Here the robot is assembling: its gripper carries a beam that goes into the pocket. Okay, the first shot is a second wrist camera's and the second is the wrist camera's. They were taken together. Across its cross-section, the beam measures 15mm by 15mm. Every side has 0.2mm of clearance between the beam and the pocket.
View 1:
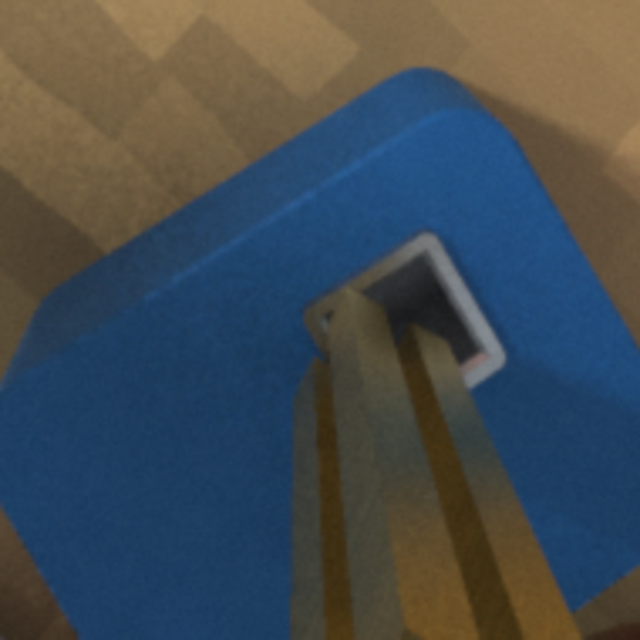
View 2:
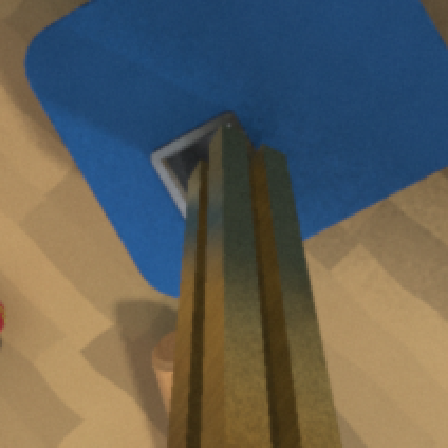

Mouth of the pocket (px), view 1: (405, 338)
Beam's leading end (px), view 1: (371, 369)
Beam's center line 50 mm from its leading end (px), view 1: (417, 600)
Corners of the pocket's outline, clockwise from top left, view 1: (327, 321), (424, 257), (482, 355), (385, 420)
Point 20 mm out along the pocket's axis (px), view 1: (434, 426)
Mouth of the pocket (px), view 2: (214, 175)
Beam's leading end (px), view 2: (236, 167)
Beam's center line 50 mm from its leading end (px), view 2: (248, 402)
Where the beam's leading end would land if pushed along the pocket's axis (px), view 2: (237, 163)
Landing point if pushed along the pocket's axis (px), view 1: (369, 361)

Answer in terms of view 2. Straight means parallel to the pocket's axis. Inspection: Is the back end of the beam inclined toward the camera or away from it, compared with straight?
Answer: The back end is inclined 8° away from the camera.

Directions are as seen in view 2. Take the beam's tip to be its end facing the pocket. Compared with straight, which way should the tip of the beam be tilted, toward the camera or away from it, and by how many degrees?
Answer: Away from the camera, 8°

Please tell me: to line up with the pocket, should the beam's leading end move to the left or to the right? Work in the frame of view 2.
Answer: Left

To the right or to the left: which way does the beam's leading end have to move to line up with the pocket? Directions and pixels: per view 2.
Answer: Left

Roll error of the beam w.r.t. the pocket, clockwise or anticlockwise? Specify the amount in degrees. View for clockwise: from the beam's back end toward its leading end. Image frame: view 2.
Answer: Anticlockwise, 31°

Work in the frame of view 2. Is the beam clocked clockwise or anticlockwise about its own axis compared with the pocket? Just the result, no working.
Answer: Anticlockwise

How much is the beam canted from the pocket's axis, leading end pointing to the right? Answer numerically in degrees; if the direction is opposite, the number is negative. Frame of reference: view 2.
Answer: -4

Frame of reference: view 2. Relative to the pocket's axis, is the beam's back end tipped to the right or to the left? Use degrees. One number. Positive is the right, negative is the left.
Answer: +4

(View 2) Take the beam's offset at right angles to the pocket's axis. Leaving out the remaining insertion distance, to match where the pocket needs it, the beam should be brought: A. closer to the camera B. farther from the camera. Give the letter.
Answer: B
